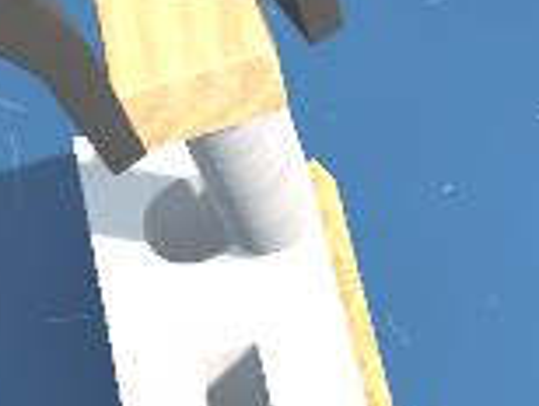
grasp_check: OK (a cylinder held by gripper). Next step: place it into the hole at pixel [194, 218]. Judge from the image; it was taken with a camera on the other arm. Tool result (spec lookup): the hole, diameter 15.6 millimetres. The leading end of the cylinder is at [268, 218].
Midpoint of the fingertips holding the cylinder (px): [196, 57]
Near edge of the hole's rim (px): [210, 259]
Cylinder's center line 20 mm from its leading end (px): [232, 138]
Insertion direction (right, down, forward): [0.21, 0.43, 0.88]
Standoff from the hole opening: 2 mm
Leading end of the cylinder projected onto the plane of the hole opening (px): [272, 227]
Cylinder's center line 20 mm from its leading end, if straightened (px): [236, 134]
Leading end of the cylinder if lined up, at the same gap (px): [190, 209]
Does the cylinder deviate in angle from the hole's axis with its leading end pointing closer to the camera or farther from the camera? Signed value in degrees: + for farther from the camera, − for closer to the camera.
1.0
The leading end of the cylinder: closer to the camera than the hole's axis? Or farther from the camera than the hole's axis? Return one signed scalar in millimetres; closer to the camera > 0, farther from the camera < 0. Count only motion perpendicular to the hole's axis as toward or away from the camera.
7
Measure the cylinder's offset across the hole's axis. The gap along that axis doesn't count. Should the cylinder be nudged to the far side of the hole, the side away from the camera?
Yes
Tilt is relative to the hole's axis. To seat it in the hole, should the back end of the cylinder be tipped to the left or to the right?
right
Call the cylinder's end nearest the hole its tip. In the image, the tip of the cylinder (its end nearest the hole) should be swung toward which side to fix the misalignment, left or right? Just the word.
left
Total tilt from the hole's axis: 2.3°
